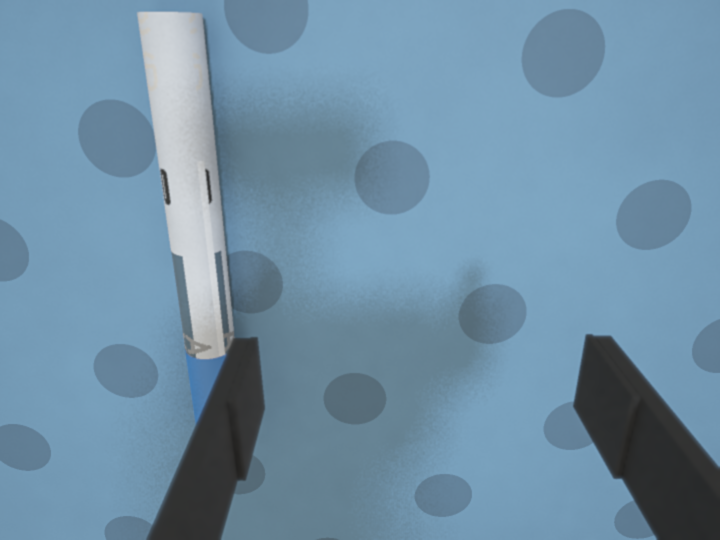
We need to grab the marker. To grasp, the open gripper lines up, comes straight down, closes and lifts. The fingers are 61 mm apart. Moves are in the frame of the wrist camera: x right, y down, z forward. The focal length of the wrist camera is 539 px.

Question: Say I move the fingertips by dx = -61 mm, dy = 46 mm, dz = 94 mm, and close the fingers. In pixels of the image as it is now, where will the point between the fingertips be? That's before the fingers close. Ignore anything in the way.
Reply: [226, 448]

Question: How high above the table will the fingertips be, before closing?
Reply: 7 mm

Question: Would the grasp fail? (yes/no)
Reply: no
